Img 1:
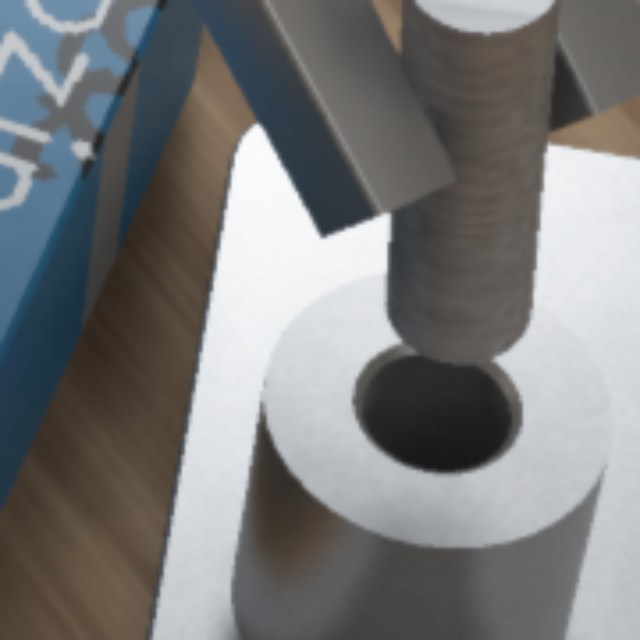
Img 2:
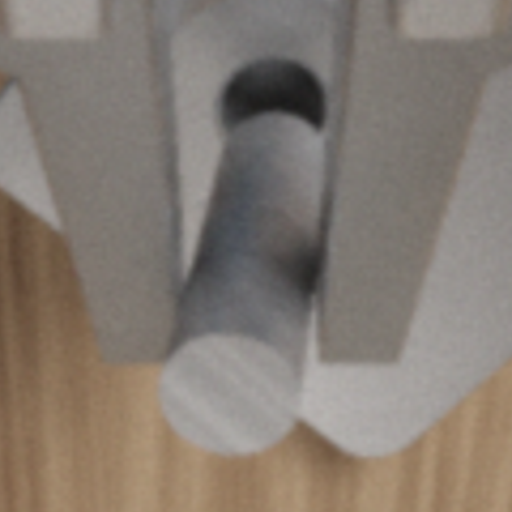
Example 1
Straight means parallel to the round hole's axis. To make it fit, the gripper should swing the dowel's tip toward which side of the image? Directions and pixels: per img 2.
Left

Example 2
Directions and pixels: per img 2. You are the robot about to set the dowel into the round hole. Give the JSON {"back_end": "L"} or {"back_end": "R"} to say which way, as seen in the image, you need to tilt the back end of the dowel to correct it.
{"back_end": "R"}

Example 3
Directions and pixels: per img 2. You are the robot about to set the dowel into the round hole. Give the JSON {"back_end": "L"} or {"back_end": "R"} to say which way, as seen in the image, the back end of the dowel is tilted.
{"back_end": "L"}
